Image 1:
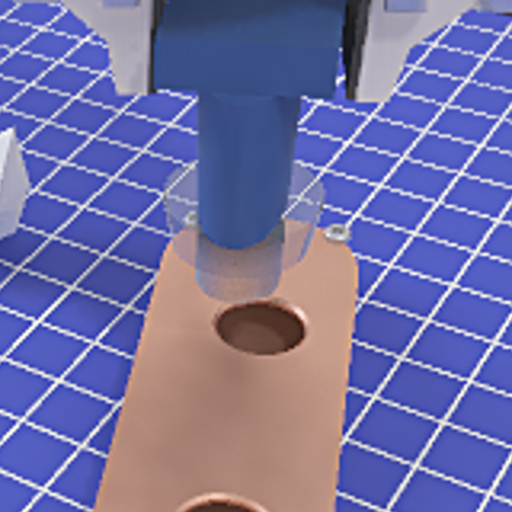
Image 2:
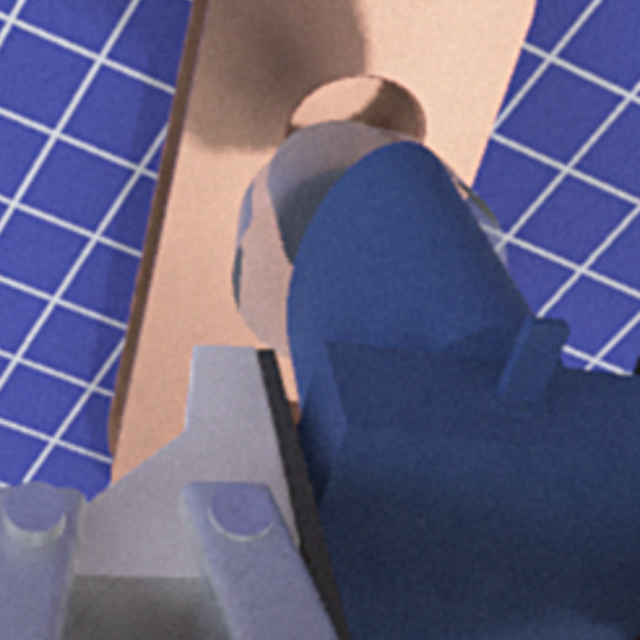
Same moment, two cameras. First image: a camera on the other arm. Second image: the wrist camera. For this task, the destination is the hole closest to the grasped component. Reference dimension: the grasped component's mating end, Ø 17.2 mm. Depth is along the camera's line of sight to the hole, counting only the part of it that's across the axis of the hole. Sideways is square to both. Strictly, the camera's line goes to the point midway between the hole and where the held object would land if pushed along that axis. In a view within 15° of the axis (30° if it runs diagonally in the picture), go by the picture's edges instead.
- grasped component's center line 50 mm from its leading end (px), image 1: [252, 55]
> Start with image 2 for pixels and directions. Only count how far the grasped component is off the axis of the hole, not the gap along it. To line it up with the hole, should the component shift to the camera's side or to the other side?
the other side
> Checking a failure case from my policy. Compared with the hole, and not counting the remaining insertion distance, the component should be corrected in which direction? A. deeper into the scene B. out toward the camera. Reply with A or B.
A
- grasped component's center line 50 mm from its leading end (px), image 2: [439, 479]
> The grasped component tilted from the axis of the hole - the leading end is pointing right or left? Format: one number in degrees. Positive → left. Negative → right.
-1
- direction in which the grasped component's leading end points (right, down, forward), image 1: [0.09, 0.72, 0.69]
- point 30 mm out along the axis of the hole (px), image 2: [417, 276]
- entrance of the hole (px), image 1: [261, 324]
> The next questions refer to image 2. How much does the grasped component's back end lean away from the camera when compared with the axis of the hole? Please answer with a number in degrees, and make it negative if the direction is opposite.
-1
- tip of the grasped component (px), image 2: [331, 172]
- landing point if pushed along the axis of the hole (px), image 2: [314, 128]
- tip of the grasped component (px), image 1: [237, 279]
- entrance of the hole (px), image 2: [354, 136]
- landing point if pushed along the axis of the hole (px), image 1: [233, 319]
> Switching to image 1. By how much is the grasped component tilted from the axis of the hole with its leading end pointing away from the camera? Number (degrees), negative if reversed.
0
